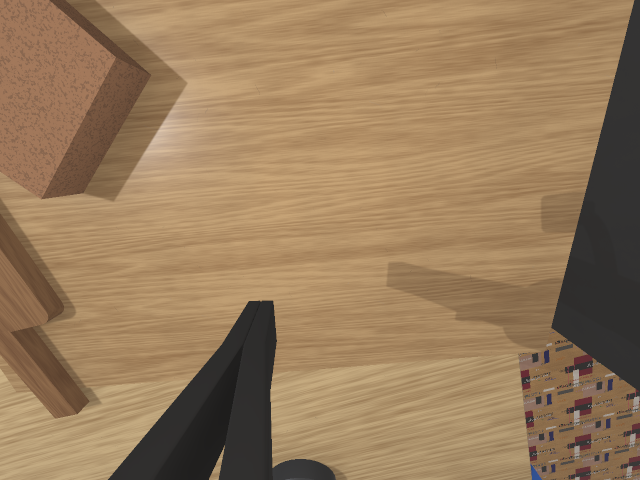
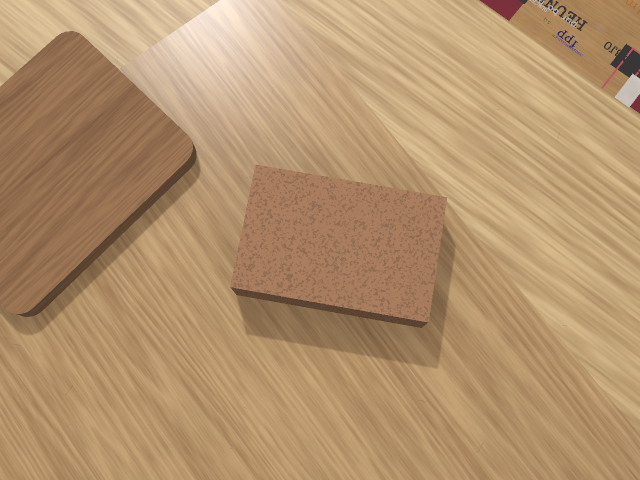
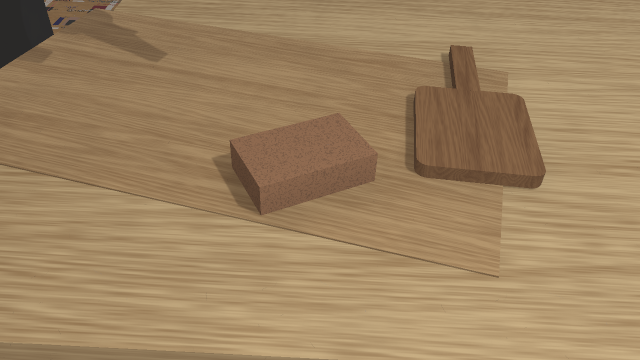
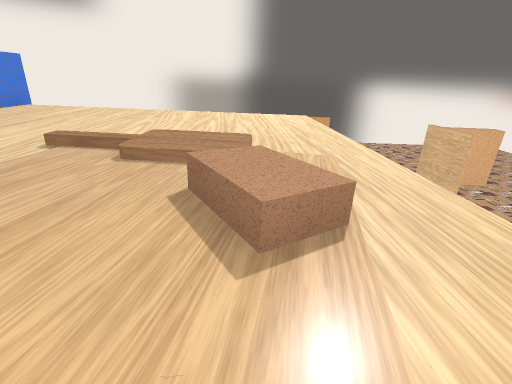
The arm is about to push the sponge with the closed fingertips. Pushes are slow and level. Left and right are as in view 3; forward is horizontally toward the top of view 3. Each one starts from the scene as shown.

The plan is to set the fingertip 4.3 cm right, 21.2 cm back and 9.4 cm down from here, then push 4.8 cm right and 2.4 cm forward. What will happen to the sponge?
It slides, and turns counterclockwise by about 15° (seen from above).

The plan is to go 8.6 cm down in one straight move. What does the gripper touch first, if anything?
Nothing

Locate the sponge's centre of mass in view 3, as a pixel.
(302, 160)

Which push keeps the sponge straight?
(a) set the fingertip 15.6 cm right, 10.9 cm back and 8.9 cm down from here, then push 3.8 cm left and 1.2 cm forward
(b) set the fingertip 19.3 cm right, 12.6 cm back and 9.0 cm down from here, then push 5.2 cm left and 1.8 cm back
(b)

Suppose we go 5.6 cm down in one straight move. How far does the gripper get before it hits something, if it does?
All the way

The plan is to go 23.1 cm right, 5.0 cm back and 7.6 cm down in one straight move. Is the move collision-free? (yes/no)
yes
